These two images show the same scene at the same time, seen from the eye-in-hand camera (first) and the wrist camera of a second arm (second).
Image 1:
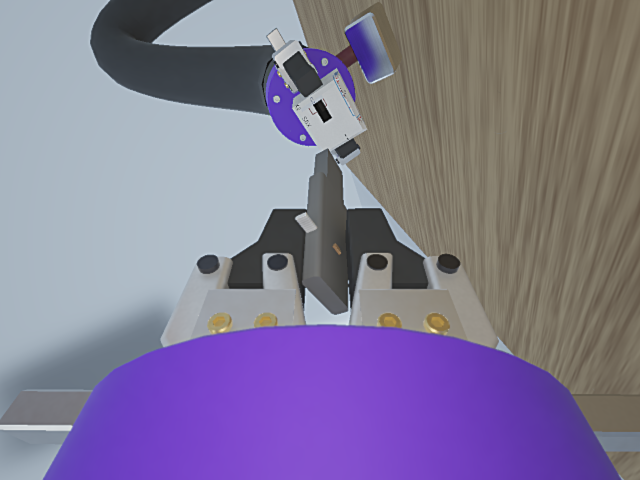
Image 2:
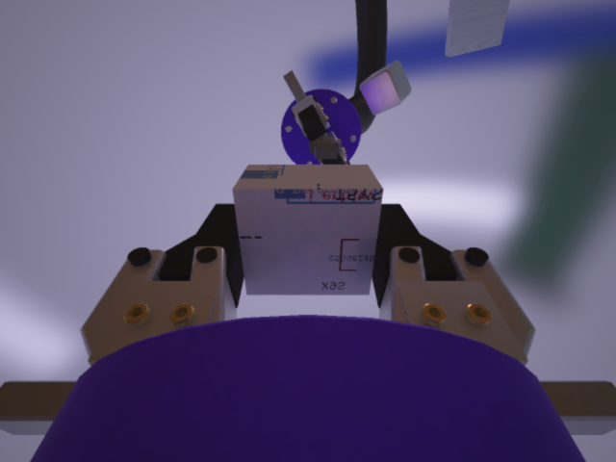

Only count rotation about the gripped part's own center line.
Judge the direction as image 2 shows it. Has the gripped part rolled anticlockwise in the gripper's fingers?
no
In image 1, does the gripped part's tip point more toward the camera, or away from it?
away
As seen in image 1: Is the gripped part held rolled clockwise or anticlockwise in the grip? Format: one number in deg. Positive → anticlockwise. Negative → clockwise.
29
